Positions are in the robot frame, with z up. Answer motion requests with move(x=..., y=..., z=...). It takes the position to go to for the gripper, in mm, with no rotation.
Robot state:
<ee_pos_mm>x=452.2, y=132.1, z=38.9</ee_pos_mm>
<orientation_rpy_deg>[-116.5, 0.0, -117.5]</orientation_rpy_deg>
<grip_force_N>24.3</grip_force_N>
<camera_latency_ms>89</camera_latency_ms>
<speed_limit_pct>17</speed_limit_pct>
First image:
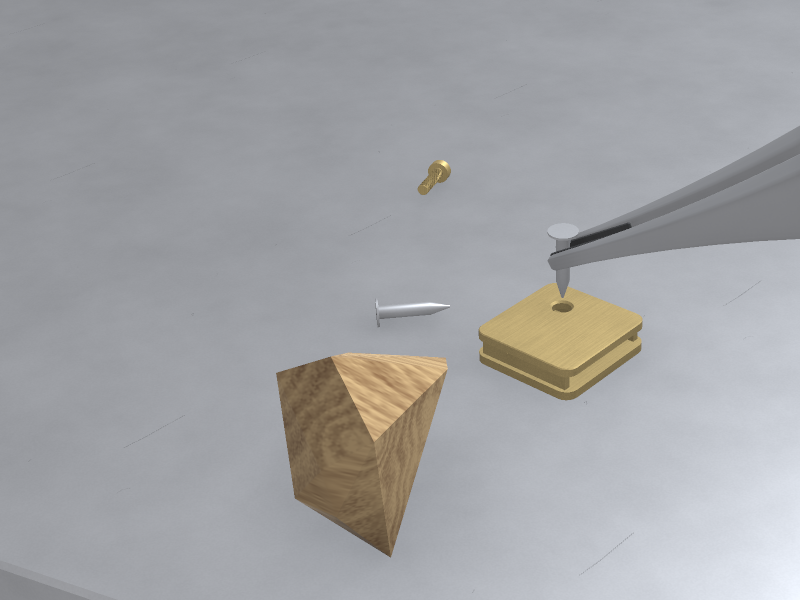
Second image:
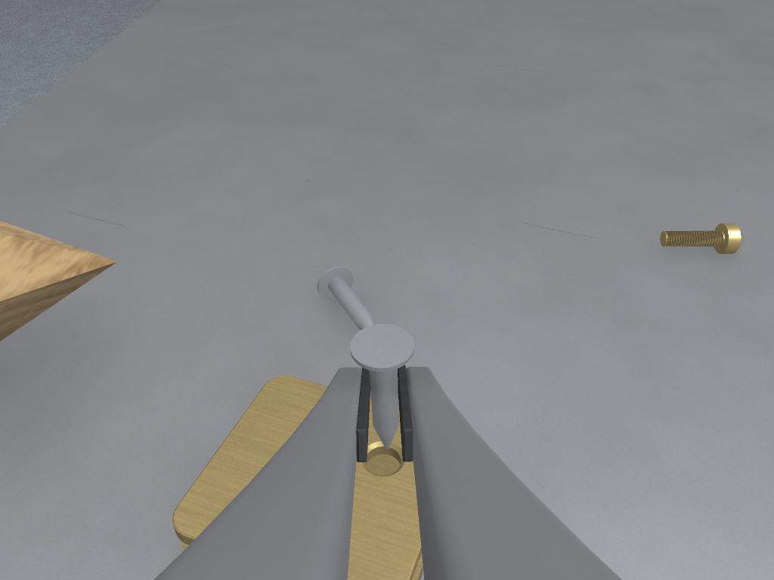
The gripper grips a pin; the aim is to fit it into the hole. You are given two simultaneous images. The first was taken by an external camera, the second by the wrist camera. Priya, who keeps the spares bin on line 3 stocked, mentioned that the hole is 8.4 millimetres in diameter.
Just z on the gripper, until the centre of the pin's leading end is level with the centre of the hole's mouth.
move(x=452.2, y=132.1, z=35.1)
